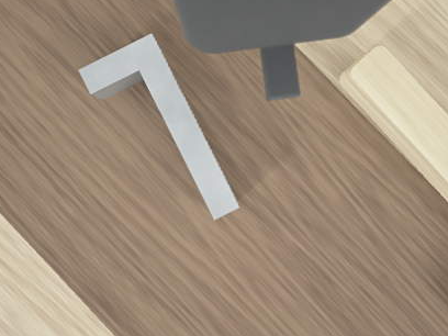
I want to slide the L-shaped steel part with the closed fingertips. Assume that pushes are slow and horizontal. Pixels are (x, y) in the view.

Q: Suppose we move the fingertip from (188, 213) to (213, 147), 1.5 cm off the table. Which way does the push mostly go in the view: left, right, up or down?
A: up

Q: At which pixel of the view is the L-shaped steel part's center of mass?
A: (169, 115)

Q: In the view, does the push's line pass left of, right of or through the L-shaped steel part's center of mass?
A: Right of it

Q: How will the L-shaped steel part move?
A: It slides, and turns counterclockwise by about 20° (seen from above).
